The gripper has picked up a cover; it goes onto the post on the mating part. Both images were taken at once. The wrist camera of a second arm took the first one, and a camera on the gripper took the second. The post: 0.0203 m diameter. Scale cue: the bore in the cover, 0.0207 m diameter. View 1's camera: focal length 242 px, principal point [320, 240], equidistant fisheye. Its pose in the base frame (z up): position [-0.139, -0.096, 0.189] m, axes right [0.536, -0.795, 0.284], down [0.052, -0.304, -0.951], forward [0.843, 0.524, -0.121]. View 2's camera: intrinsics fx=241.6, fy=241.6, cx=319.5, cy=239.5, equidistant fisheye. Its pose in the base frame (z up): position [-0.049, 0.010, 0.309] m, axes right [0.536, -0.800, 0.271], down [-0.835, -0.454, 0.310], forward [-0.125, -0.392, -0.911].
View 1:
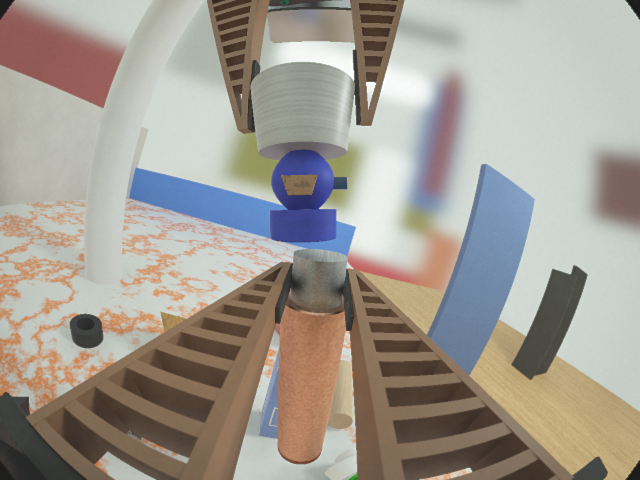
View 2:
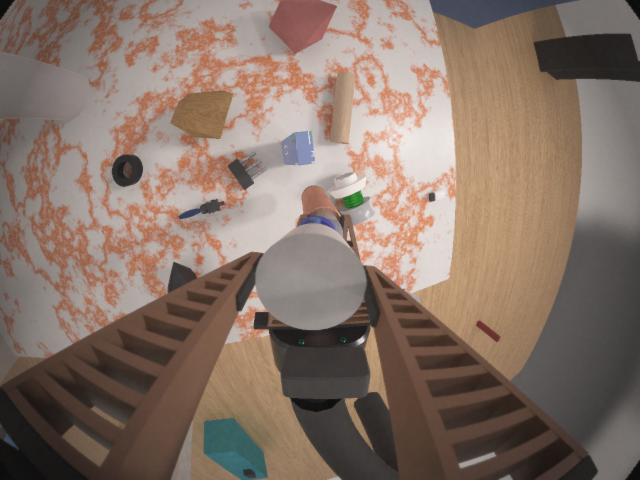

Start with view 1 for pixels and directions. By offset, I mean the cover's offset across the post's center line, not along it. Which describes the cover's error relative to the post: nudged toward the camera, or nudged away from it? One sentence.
It's nudged away from the camera.
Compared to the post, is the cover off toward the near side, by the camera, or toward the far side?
Toward the far side, 1 mm.
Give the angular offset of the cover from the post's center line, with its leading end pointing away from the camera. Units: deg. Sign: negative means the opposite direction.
-1
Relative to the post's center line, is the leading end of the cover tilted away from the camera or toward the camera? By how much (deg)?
Toward, 1°
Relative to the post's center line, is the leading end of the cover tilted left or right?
Right
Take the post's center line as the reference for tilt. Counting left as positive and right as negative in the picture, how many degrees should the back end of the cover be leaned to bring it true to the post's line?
-6°
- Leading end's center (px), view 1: [303, 237]
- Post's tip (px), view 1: [320, 254]
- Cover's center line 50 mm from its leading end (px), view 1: [302, 109]
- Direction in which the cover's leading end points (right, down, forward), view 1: [0.01, 0.99, 0.14]
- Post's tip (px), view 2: [326, 234]
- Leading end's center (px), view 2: [316, 235]
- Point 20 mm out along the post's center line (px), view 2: [331, 246]
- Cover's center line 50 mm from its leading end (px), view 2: [311, 275]
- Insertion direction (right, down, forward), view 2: [-0.09, -0.35, 0.93]
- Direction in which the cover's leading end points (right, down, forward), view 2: [0.02, -0.33, 0.94]
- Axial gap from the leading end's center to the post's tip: 6 mm
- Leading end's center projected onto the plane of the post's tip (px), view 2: [315, 232]
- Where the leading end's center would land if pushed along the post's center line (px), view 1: [302, 252]
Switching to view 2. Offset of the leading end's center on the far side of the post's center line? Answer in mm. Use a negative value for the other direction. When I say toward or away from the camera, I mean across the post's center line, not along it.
-3
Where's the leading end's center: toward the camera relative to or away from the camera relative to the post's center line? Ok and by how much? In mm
Toward, 3 mm
